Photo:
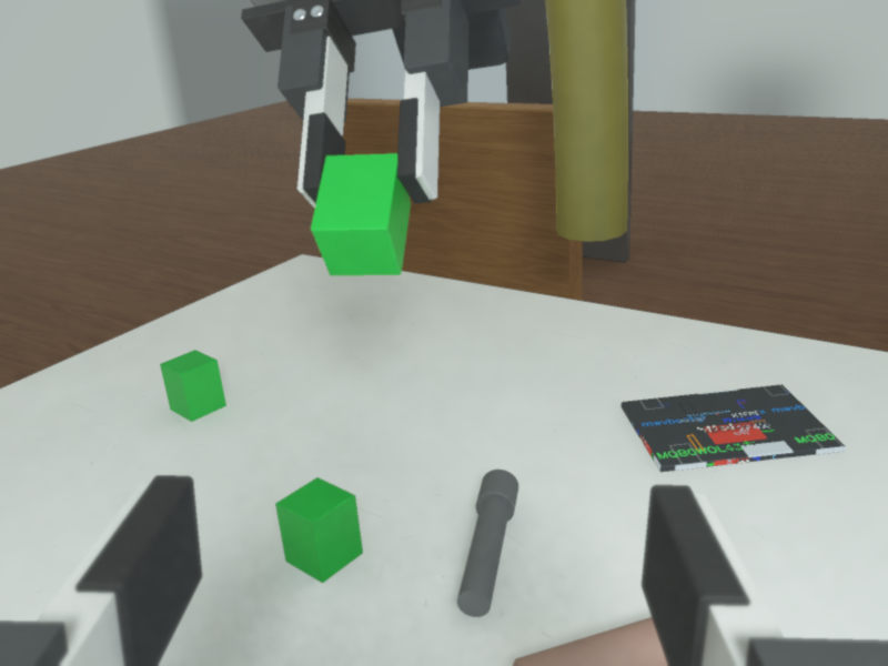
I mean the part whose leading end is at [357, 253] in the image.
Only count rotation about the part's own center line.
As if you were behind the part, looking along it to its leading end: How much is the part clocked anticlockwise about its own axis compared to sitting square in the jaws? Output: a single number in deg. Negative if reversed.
8

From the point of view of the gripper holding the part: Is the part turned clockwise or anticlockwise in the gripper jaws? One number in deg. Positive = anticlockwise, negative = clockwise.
8

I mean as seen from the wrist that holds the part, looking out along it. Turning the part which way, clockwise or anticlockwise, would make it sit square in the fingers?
clockwise

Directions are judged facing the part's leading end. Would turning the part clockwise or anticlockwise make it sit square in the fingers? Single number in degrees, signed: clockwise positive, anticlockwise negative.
-8
